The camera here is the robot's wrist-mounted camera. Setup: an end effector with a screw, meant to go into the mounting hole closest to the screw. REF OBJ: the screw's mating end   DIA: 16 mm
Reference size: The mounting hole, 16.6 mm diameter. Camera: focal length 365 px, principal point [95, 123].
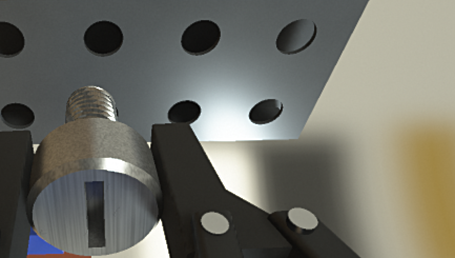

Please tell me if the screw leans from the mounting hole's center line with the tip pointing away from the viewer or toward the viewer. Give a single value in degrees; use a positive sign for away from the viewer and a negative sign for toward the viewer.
+7
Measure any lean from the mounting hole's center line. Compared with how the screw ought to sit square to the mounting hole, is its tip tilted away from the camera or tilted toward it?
Away from the camera
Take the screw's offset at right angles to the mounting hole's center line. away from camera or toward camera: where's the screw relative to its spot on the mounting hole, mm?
toward camera, 1 mm
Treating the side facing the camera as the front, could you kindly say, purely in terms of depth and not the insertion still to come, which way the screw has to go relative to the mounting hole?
Toward the back
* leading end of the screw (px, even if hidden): [90, 106]
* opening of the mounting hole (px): [103, 39]
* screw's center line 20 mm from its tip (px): [92, 144]
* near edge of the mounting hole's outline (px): [102, 20]
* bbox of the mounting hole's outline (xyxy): [83, 20, 123, 56]
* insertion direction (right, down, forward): [-0.04, -0.66, 0.75]
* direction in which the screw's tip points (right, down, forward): [-0.04, -0.56, 0.83]
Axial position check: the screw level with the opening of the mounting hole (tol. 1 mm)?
no
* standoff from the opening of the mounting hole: 46 mm
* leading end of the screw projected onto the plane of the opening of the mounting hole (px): [87, 37]
